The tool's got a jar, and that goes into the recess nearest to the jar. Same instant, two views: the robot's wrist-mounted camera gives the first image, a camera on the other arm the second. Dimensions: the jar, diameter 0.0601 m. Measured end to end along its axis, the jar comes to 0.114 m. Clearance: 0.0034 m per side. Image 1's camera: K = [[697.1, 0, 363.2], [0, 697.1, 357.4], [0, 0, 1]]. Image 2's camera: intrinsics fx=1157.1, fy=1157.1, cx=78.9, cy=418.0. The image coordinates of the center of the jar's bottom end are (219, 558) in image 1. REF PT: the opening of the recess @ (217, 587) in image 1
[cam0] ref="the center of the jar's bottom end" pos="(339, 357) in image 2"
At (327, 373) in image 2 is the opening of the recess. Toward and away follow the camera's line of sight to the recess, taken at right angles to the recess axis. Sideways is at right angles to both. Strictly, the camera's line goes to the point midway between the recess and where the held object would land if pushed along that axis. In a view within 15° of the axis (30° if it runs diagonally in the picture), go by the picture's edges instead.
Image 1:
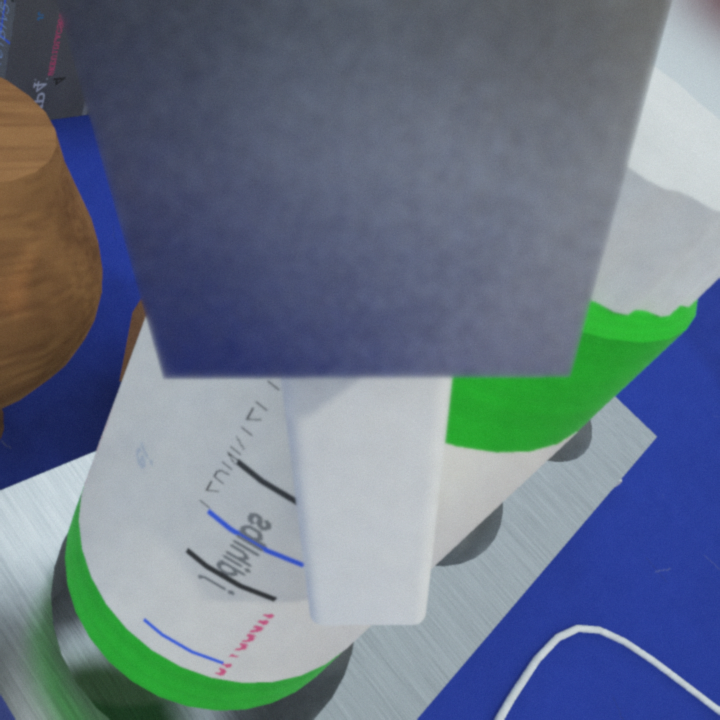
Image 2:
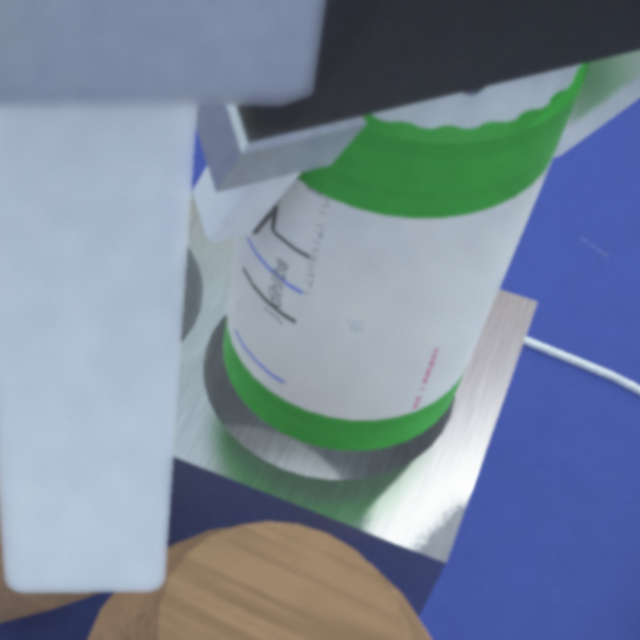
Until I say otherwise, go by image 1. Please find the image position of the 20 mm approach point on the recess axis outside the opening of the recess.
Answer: (249, 541)
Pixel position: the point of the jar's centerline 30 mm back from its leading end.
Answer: (273, 478)
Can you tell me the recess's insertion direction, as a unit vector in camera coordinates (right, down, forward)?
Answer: [-0.45, 0.66, 0.61]
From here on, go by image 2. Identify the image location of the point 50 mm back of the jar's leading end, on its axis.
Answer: (374, 220)
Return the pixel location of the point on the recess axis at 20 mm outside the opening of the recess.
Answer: (339, 326)
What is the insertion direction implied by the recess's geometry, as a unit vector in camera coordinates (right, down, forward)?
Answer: [0.03, 0.57, 0.82]
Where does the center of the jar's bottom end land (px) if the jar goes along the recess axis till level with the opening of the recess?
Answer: (332, 383)
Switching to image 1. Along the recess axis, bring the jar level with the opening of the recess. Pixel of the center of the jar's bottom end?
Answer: (203, 583)
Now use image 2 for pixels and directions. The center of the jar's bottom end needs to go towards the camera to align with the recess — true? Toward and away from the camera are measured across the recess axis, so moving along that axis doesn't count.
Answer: no
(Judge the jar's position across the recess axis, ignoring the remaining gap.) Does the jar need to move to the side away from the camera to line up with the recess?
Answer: Yes
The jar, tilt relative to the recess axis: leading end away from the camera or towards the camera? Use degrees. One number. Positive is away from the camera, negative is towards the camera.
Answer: 0
